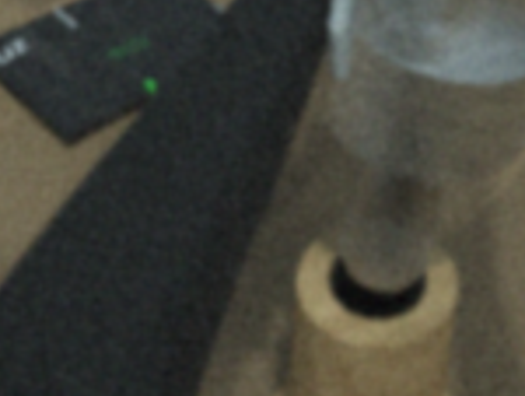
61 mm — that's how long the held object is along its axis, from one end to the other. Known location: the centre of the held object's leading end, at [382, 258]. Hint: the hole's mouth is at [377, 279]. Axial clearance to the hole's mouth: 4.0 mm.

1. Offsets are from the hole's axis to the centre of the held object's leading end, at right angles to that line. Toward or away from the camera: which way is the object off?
Toward the camera

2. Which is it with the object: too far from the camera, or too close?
Too close to the camera, 1.6 mm.

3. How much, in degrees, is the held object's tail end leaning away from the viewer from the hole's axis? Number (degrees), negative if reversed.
0
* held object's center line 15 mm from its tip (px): [417, 126]
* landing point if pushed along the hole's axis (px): [378, 293]
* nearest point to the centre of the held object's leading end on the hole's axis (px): [381, 245]
